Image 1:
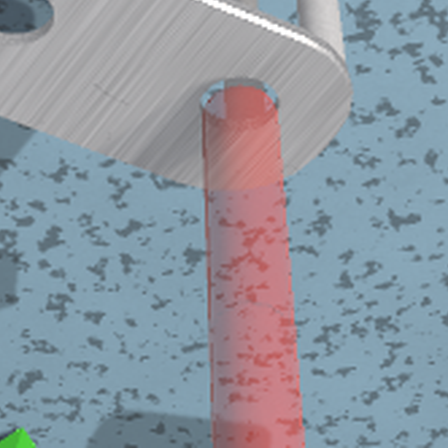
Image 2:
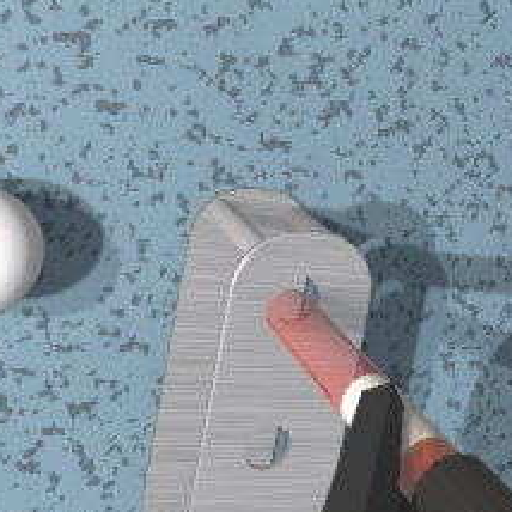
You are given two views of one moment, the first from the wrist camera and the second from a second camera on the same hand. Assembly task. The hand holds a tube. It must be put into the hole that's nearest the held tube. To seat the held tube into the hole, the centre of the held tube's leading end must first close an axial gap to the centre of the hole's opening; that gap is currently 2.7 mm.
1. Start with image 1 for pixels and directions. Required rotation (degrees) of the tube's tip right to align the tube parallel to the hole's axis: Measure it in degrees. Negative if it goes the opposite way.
0.0
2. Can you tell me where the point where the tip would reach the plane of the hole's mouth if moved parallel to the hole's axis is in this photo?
(238, 89)
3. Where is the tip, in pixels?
(239, 109)
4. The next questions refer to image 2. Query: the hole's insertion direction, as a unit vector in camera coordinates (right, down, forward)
[-0.44, -0.17, 0.88]
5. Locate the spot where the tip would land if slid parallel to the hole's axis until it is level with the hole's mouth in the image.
(283, 305)
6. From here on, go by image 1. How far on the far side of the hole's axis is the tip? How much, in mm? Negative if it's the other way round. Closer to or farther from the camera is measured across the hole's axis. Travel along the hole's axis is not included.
-3
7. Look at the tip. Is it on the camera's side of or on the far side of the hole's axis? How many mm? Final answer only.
Camera's side, 3 mm
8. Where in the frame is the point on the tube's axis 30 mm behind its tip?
(253, 360)
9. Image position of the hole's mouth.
(239, 104)
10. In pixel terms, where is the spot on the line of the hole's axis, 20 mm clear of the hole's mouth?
(248, 260)
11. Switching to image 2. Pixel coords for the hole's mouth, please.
(295, 298)
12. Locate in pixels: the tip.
(287, 310)
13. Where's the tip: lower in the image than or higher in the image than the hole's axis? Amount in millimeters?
Lower, 1 mm
